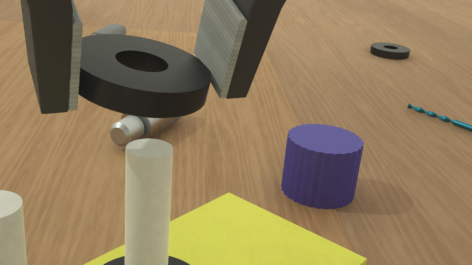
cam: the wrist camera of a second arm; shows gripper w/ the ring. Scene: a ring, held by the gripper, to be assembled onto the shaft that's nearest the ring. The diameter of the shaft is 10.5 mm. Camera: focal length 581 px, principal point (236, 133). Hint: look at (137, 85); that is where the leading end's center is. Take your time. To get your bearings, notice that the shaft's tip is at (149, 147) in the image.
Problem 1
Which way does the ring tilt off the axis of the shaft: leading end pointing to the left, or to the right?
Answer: left

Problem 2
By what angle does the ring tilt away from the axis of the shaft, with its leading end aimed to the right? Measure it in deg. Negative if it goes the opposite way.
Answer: -8.9

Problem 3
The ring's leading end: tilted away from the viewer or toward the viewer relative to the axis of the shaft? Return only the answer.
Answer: away

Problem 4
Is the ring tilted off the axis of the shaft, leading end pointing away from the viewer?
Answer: yes

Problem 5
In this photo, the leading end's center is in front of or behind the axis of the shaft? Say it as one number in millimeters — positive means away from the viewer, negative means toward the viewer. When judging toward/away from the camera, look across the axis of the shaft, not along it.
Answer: 1.8

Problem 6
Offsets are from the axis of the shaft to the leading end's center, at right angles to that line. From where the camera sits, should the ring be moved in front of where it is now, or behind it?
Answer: in front
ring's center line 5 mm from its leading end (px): (141, 64)
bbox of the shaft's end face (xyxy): [125, 138, 172, 158]
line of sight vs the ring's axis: 66.5°
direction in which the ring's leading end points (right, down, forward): [-0.24, 0.87, 0.44]
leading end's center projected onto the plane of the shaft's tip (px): (136, 144)
